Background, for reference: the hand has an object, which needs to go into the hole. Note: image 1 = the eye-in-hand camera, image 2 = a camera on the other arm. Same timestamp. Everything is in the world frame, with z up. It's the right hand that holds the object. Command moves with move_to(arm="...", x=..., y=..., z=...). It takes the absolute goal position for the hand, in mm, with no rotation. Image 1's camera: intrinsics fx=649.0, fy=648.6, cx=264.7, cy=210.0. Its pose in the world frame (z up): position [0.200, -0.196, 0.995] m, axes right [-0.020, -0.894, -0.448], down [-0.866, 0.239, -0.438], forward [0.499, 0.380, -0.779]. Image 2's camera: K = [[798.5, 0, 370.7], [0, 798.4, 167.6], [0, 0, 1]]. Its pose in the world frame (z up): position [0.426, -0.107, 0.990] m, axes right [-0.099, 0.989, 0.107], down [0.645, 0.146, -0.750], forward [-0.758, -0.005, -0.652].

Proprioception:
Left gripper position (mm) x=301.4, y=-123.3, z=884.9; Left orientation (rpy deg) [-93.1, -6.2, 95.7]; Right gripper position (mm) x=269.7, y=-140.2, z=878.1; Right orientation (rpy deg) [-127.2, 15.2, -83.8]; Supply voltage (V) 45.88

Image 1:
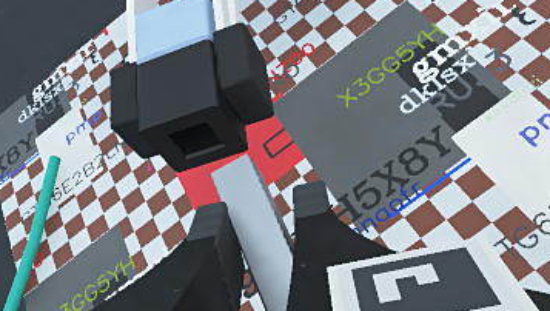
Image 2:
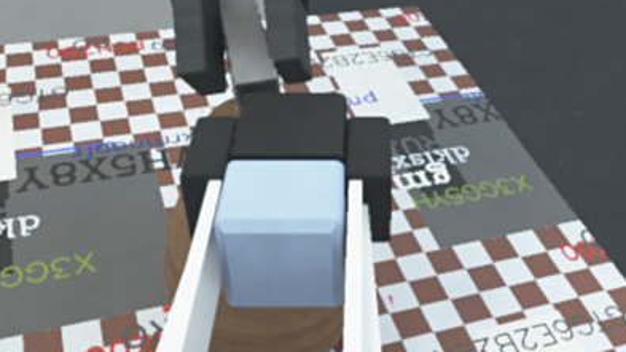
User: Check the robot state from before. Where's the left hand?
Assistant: x=301.4, y=-123.3, z=884.9
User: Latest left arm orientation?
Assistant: [-93.1, -6.2, 95.7]
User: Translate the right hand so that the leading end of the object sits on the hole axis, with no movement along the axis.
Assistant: move_to(arm="right", x=268.8, y=-130.7, z=879.0)
